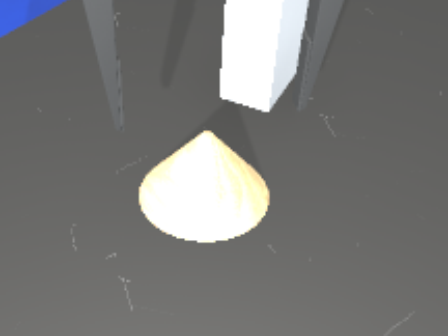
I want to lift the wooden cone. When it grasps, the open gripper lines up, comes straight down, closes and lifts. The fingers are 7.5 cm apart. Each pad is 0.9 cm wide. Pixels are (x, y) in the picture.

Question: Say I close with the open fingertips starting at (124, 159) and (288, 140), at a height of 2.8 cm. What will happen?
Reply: It slips out of the fingers as they lift.
